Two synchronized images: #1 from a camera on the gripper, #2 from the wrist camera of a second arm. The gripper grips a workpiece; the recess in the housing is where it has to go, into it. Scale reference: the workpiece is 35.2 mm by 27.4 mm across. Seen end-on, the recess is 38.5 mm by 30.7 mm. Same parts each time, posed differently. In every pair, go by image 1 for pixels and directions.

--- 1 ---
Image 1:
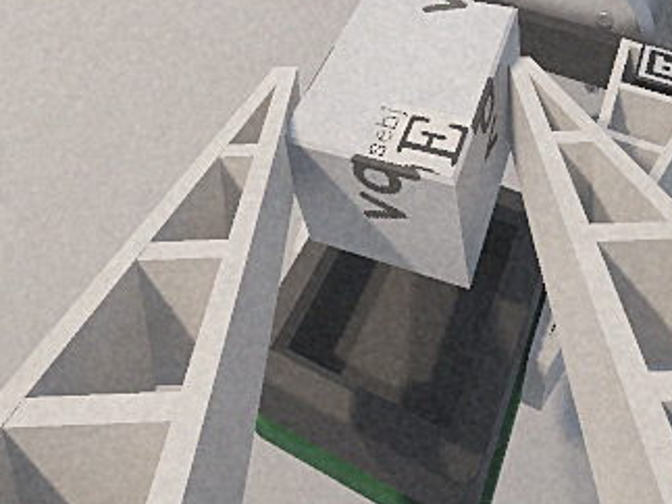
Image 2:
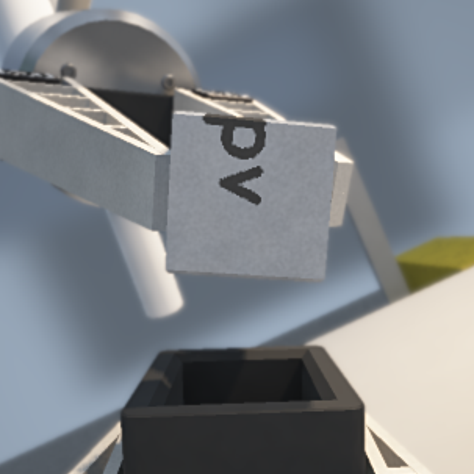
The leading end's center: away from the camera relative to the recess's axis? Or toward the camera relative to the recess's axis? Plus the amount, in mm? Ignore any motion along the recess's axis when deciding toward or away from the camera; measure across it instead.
6.6 mm away
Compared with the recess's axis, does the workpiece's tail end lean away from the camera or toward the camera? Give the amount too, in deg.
1 degree away
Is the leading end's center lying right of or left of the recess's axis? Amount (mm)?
3.1 mm right
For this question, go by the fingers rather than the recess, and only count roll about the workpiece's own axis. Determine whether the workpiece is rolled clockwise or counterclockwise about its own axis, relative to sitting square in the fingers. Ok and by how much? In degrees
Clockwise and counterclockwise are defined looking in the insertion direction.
23 degrees clockwise
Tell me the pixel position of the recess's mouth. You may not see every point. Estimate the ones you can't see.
(409, 278)
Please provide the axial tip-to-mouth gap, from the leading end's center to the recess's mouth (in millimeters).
22.7

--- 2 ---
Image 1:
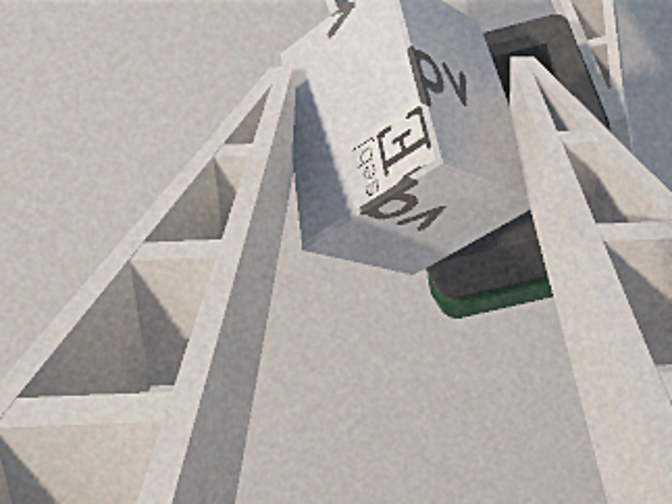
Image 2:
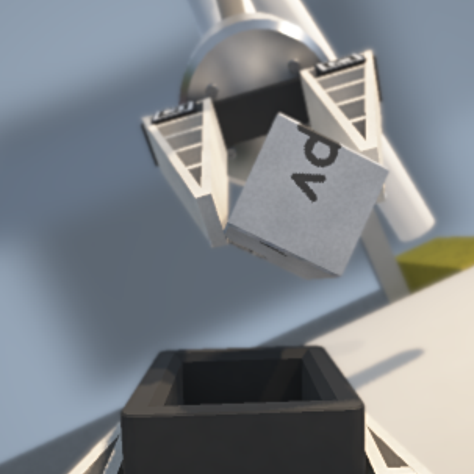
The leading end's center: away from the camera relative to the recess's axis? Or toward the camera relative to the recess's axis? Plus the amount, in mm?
16.1 mm toward
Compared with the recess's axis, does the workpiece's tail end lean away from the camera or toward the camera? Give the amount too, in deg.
5 degrees toward
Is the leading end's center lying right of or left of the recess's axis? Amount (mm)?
10.4 mm left
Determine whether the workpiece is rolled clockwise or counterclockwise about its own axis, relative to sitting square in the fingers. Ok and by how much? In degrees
13 degrees counterclockwise
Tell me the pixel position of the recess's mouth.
(499, 123)
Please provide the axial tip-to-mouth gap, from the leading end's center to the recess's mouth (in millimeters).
24.3

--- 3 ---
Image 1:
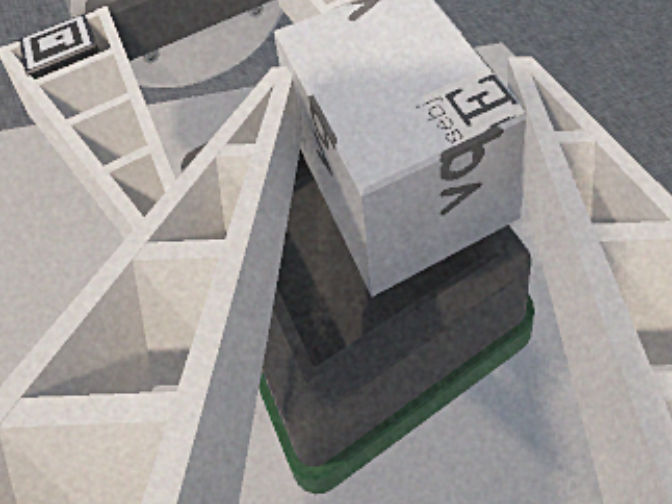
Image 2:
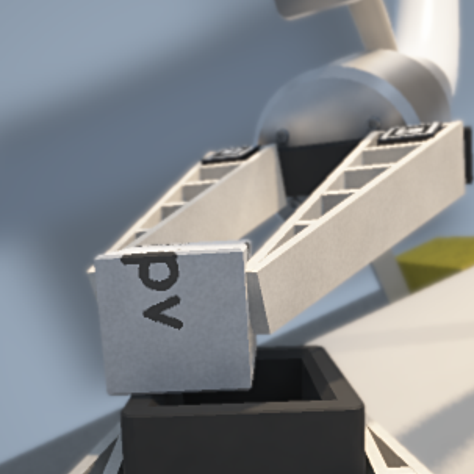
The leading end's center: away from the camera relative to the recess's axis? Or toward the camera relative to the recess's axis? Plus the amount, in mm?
3.9 mm away
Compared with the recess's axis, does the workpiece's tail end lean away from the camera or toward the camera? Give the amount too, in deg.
2 degrees away
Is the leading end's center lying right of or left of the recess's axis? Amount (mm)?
10.2 mm right
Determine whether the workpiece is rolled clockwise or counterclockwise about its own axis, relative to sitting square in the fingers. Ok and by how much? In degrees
26 degrees counterclockwise
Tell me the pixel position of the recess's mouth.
(344, 205)
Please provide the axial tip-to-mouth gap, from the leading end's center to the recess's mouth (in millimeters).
1.2

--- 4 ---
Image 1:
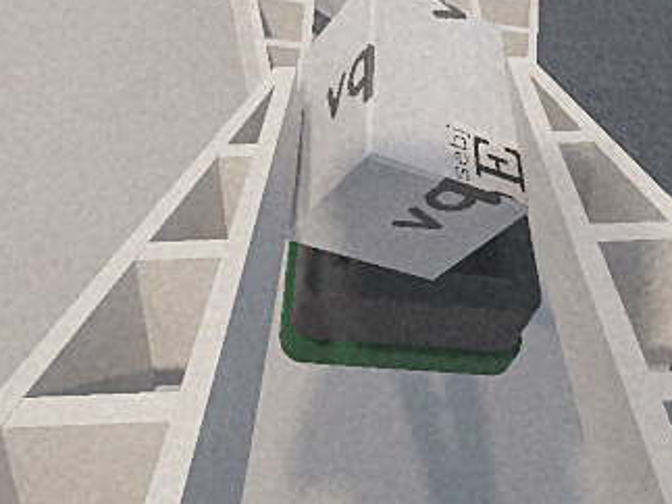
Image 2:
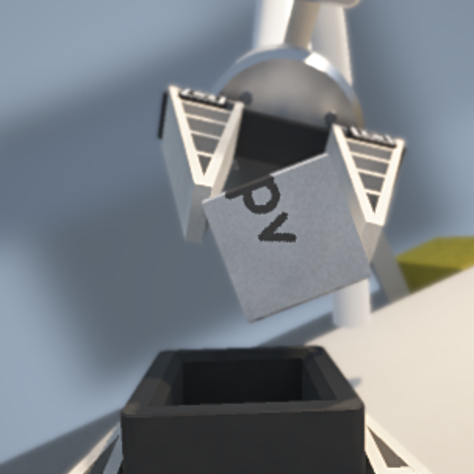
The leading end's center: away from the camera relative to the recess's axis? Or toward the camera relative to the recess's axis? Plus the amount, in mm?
13.8 mm toward
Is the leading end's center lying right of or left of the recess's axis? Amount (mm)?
10.9 mm left
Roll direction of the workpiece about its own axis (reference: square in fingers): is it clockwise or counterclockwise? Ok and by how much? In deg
2 degrees clockwise
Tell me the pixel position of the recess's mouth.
(419, 170)
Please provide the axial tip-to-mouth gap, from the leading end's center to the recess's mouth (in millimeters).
15.7
